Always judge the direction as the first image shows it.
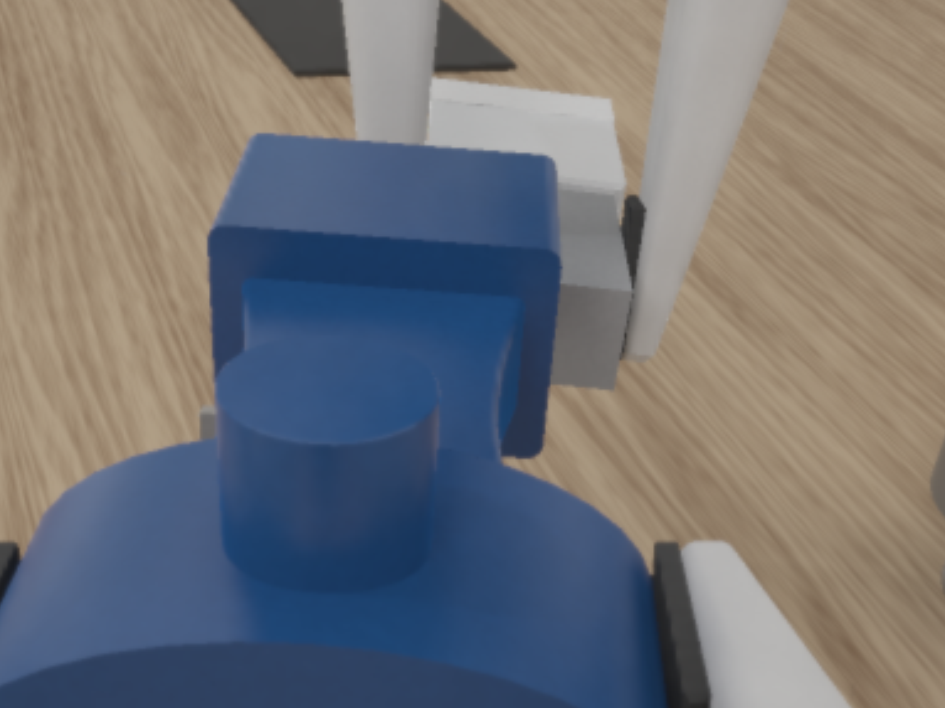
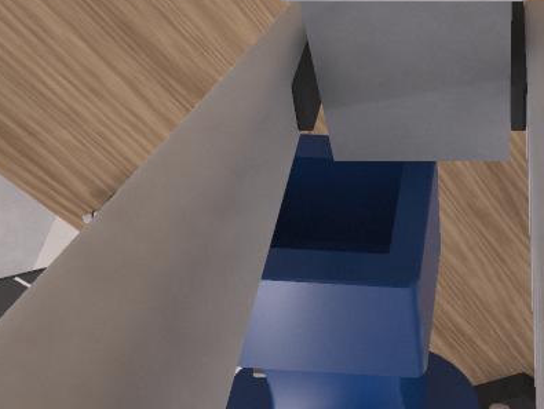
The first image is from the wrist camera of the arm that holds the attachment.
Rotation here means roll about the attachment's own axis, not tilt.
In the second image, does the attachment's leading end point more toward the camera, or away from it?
toward

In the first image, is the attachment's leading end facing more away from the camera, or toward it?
away

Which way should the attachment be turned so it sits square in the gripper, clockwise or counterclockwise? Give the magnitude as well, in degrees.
3.7 deg counterclockwise
